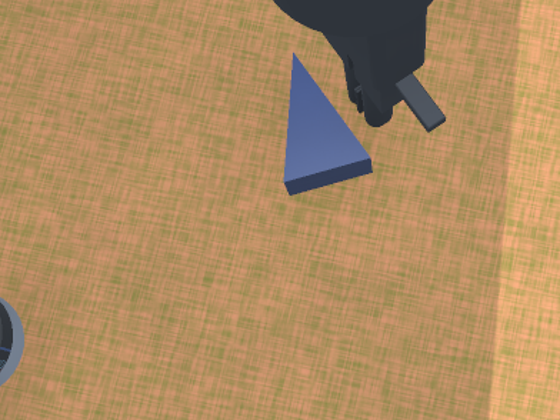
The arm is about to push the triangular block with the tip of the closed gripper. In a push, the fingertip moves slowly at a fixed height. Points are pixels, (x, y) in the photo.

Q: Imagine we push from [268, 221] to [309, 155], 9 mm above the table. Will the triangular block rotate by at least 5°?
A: No.
